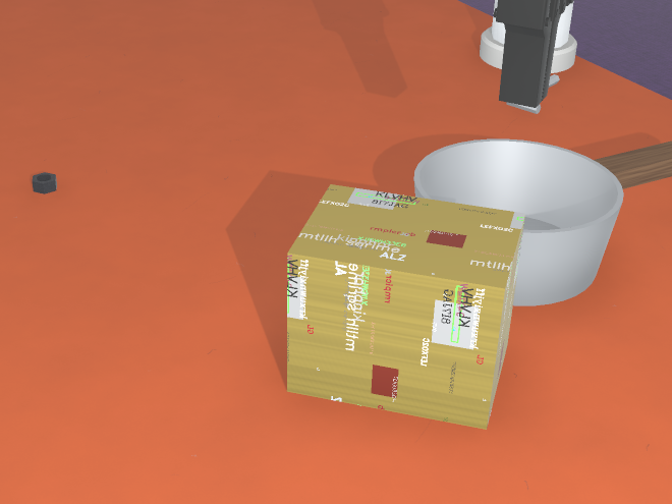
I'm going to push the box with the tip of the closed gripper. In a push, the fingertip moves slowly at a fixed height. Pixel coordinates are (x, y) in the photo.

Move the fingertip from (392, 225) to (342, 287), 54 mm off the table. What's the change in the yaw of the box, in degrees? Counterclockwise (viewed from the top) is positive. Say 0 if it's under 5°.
49
